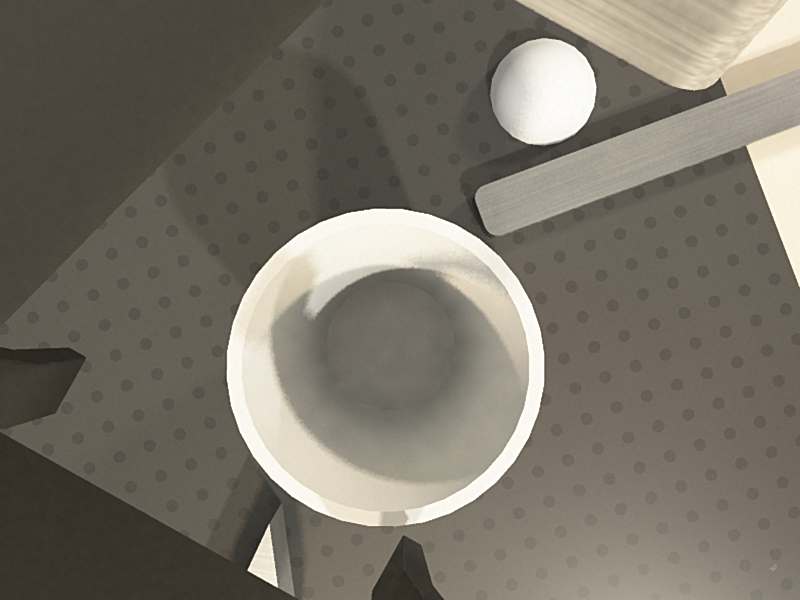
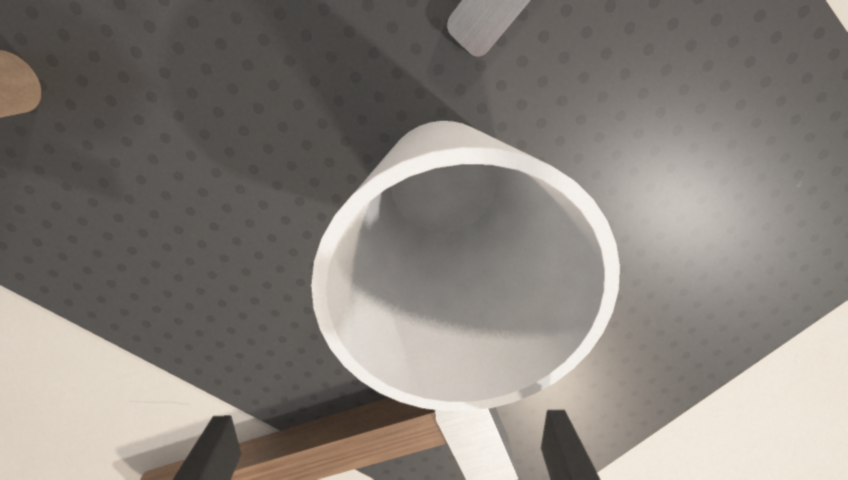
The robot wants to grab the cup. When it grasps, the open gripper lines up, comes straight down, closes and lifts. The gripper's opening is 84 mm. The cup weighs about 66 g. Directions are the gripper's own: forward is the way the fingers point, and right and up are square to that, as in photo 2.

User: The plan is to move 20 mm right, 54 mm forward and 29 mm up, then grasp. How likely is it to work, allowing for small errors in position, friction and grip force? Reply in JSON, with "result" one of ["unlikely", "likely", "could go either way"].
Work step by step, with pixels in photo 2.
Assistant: Open fingertips: (334, 250) and (568, 247)
Their height above the table: 48 mm
Way in: clear.
The fingers overlap it by 48 mm from their tips.
Width at the pads: 68 mm
Once gripped, the pads press on it about 10° from head-on.
Weight: about 66 g
Center of mass: (450, 221), 10 mm horizontally from the middle of where it's gripped
The pads can hold that.
Answer: {"result": "likely"}
